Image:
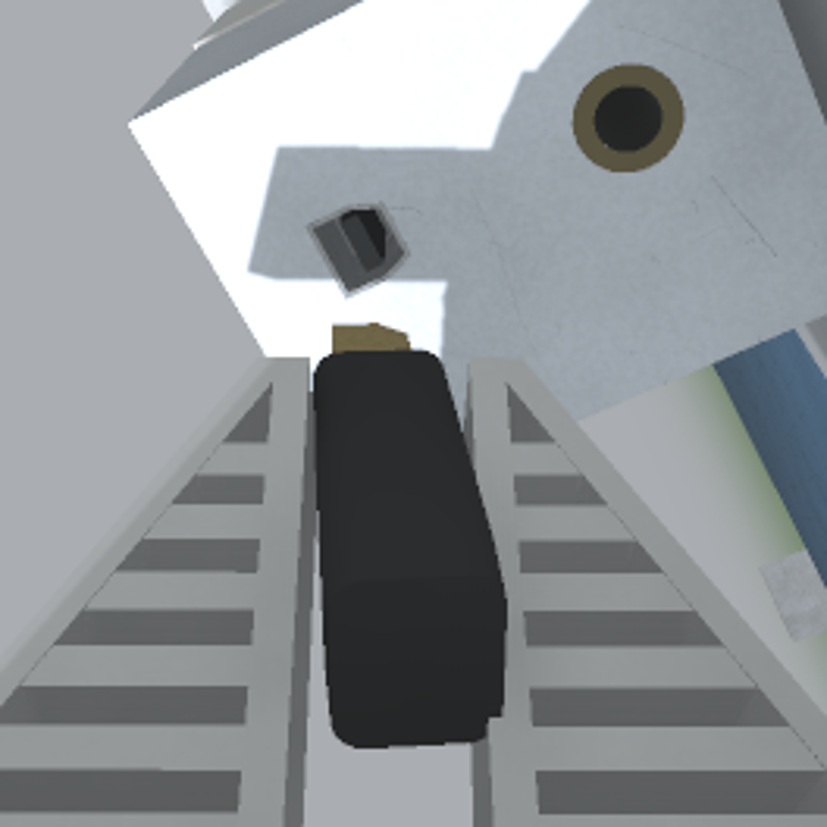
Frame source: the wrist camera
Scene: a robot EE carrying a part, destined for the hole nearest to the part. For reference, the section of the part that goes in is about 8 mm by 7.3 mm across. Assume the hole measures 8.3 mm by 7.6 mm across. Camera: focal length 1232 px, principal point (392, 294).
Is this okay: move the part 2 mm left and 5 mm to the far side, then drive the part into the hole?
Not yet. That move goes the wrong way. Swing the part's back end 6° left, pivoting on its tip. Roll it 27° counterclockwise, as seen from its back end. Move the part 2 mm left and 5 mm to the near side. Then slide it straight in.
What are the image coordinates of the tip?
(369, 360)
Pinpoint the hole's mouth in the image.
(361, 246)
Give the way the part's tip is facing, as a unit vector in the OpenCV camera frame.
[-0.08, -0.36, 0.93]
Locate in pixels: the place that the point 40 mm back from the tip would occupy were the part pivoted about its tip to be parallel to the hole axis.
(348, 611)
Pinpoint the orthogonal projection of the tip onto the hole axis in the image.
(353, 307)
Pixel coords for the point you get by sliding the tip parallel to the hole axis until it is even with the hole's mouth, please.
(375, 293)
